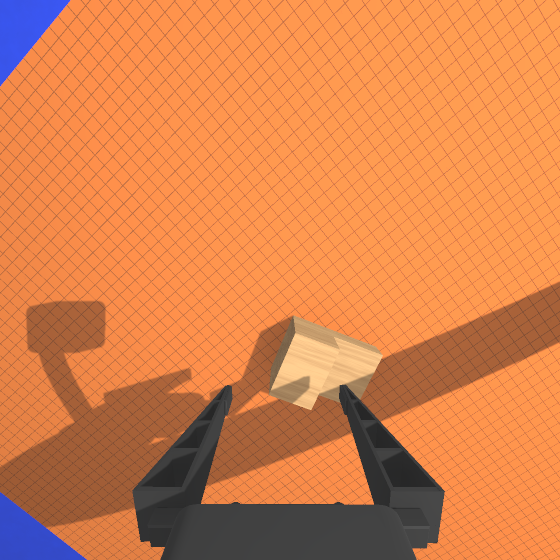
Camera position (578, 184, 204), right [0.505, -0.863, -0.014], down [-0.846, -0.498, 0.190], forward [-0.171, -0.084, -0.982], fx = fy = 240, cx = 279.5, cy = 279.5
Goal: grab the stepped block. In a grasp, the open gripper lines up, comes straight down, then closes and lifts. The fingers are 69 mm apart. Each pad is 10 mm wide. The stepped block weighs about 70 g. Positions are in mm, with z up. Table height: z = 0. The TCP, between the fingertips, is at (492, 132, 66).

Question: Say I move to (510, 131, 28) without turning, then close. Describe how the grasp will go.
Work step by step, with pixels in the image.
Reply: Open fingertips: (254, 344) and (342, 343)
Their height above the table: 28 mm
Way in: clear.
The fingers overlap it by 11 mm from their tips.
Width at the pads: 39 mm
Once gripped, the pads press on it about 10° from head-on.
Weight: about 70 g
Center of mass: (316, 362), 24 mm horizontally from the middle of where it's gripped
The pads can hold that.
Answer: It's held firmly, and lifts cleanly.

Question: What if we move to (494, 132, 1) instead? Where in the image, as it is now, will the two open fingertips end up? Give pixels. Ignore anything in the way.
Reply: (247, 344) and (323, 344)

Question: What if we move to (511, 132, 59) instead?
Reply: (247, 364) and (352, 363)

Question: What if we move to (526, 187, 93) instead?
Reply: (153, 325) and (294, 323)

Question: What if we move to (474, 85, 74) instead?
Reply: (280, 456) and (388, 456)

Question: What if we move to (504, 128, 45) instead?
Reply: (250, 364) and (346, 363)

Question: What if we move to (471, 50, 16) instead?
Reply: (313, 417) and (391, 416)

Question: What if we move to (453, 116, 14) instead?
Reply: (239, 396) and (316, 396)

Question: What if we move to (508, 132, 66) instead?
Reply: (243, 373) and (352, 372)
